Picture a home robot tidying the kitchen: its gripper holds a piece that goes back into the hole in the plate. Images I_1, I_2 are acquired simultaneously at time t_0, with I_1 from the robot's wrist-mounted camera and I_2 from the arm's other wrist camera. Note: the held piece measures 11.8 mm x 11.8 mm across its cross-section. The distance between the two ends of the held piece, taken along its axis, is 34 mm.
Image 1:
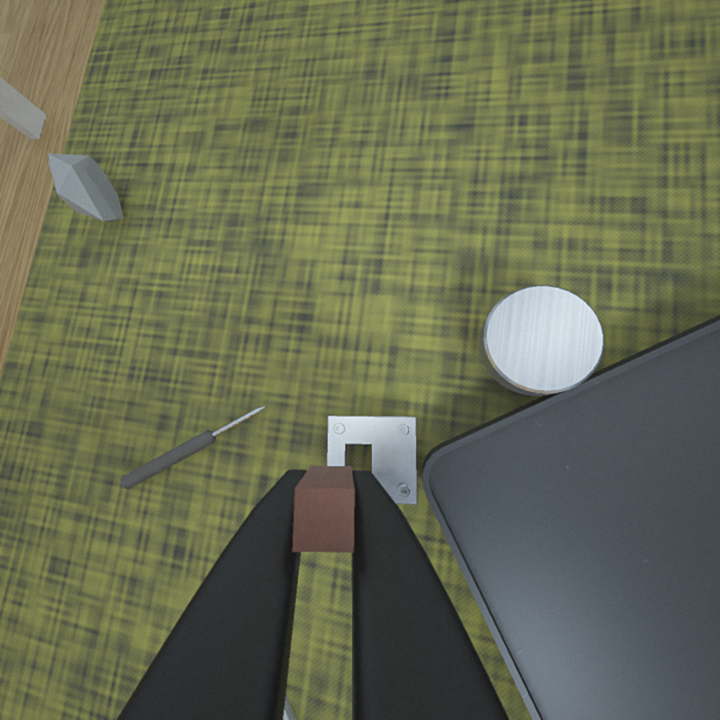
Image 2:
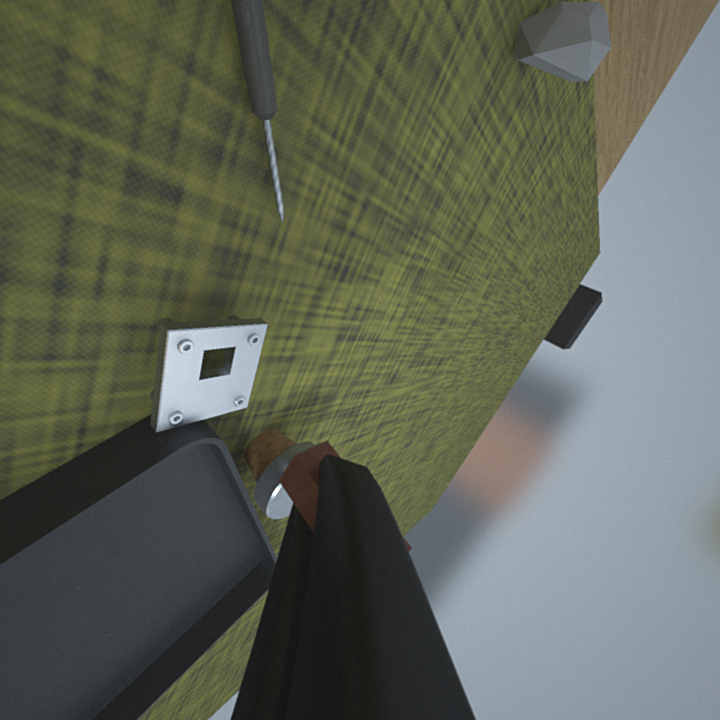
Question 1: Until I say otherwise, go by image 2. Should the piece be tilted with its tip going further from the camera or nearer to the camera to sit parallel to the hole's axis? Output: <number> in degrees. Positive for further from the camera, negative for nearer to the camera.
8
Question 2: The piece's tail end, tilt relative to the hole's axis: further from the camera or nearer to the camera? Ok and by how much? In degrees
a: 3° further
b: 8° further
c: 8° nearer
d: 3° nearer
b
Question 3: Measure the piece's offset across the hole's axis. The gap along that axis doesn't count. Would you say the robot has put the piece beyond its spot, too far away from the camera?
No
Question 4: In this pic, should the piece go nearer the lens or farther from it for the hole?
Farther
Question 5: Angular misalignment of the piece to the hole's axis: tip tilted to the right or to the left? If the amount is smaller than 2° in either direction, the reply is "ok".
right
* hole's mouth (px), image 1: (358, 457)
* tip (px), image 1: (330, 486)
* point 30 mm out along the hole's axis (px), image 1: (344, 466)
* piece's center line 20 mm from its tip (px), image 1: (327, 503)
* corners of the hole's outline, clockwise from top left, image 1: (344, 443), (372, 444), (372, 472), (344, 471)
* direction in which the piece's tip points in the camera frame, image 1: [-0.02, 0.16, 0.99]
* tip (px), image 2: (303, 460)
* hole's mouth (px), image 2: (217, 363)
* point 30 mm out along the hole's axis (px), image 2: (268, 413)
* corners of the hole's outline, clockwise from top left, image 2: (203, 350), (236, 346), (230, 374), (198, 380)
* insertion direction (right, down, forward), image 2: [-0.71, -0.51, 0.49]
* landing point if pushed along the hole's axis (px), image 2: (209, 364)
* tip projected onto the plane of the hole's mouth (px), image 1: (358, 465)
